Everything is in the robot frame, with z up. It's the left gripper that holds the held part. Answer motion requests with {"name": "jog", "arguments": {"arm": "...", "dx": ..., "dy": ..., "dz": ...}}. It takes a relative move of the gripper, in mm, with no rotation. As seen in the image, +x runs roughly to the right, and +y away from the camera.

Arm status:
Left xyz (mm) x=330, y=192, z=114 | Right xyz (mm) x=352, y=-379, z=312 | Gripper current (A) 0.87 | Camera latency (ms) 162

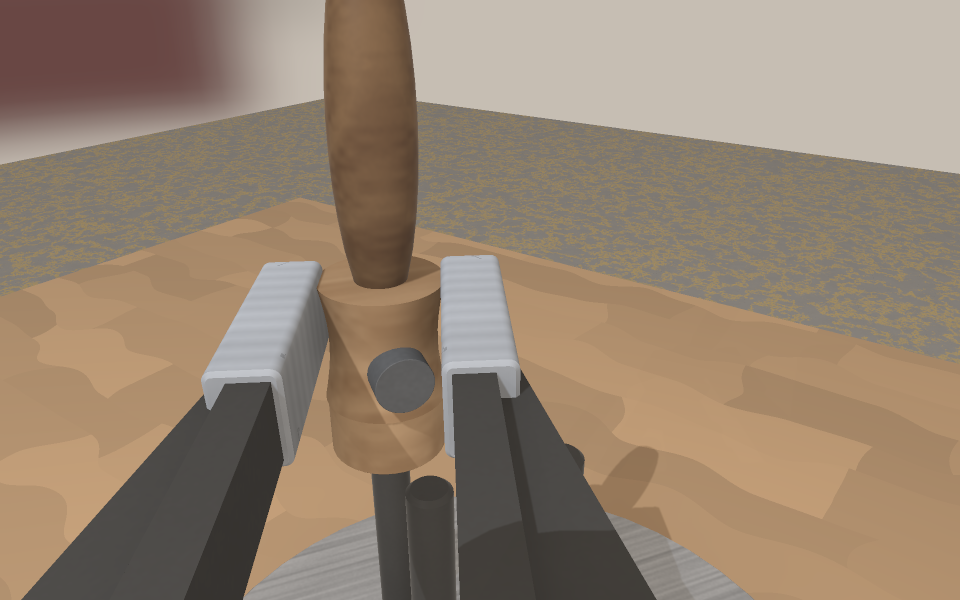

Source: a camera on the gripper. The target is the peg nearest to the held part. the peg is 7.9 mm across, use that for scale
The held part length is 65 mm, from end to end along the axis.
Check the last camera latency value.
162 ms
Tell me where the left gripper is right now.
x=330, y=192, z=114
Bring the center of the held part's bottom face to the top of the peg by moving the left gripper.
{"name": "jog", "arguments": {"arm": "left", "dx": 5, "dy": 3, "dz": -12}}
